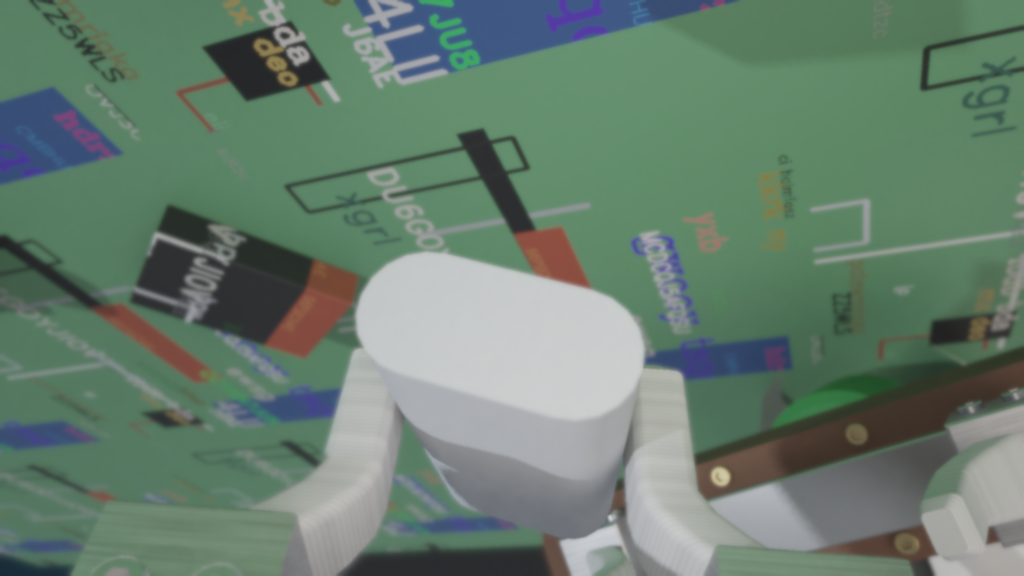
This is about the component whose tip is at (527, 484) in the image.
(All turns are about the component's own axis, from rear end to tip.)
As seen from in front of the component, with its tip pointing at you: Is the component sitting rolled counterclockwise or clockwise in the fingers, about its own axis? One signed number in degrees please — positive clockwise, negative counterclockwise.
-14
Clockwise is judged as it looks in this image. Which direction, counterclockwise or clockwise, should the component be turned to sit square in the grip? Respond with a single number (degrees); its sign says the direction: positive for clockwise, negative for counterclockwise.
-14
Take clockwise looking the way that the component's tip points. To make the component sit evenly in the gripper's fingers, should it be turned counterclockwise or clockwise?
Counterclockwise
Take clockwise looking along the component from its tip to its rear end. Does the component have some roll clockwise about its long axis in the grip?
No
